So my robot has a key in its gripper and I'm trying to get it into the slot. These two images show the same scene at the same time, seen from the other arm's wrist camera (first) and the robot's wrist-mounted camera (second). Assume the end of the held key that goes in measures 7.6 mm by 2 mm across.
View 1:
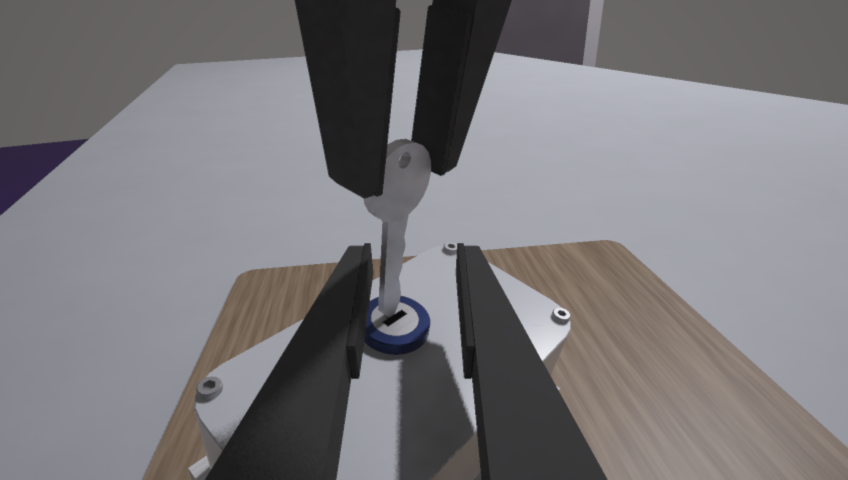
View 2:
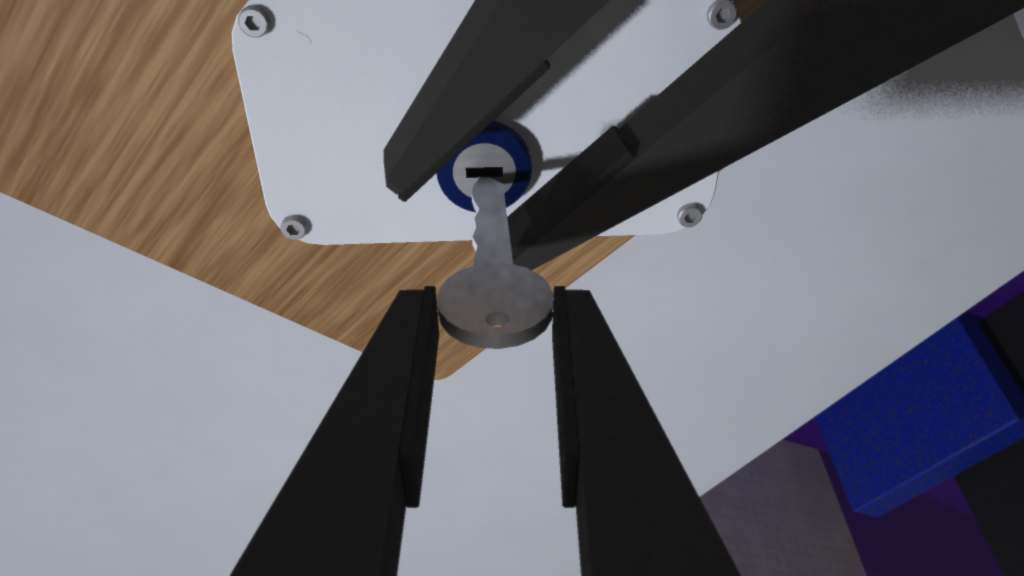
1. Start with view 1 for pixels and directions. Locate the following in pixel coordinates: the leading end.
[389, 313]
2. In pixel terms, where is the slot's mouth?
[394, 318]
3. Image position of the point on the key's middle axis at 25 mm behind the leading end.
[394, 242]
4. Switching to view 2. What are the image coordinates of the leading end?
[484, 181]
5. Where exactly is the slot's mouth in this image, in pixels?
[484, 172]
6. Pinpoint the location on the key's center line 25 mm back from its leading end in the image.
[490, 246]
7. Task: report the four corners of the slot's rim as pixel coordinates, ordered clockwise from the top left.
[465, 167], [502, 166], [502, 176], [466, 177]
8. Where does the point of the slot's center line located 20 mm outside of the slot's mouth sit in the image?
[487, 219]
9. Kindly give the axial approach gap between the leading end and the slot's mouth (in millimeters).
0 mm
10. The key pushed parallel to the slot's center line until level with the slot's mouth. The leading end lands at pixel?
[484, 181]
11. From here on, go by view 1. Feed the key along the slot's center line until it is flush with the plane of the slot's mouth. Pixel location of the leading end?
[389, 314]
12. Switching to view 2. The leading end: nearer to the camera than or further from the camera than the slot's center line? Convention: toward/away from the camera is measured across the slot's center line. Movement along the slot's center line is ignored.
Further
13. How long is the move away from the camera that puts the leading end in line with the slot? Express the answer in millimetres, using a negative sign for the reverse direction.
-2
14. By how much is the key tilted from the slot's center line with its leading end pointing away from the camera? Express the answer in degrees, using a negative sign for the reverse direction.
-2
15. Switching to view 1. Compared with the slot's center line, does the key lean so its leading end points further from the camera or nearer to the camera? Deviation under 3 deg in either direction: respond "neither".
neither
